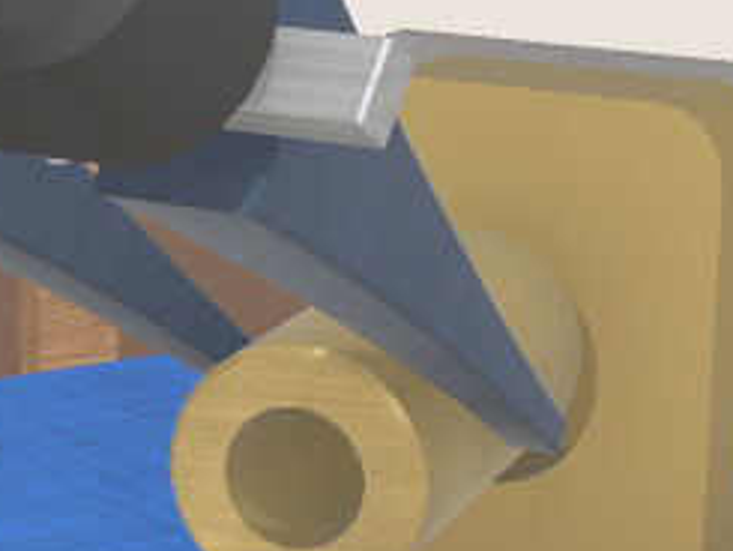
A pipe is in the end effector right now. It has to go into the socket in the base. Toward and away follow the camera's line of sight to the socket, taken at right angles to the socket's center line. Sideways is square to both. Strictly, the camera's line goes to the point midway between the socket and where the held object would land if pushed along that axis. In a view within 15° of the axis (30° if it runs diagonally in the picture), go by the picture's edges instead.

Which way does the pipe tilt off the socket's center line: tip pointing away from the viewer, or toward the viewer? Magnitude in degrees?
Away, 7 degrees
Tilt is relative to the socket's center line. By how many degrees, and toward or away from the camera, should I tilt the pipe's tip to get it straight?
7 degrees, toward the camera.
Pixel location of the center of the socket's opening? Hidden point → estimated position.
(485, 365)
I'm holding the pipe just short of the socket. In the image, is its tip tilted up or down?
Up
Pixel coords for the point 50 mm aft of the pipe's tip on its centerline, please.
(361, 427)
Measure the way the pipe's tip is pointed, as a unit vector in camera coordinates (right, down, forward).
[0.27, -0.31, 0.91]
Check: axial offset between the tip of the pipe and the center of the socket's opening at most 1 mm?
No
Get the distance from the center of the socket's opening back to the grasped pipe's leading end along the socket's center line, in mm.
7 mm
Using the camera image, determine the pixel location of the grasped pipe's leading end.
(469, 344)
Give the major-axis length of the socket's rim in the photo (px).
243 px
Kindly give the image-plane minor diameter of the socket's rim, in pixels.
213 px
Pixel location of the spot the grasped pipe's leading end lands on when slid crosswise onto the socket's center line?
(466, 374)
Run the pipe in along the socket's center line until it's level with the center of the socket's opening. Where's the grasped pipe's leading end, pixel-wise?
(488, 334)
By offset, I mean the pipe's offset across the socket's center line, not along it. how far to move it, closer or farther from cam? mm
farther, 3 mm
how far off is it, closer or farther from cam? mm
closer, 3 mm
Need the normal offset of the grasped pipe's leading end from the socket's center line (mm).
5 mm
